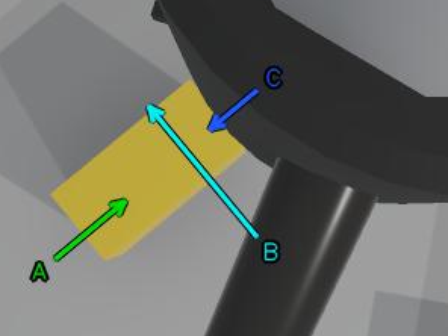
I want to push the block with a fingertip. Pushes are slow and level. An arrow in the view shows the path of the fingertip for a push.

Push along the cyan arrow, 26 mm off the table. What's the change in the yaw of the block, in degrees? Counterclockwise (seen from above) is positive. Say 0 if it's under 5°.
60
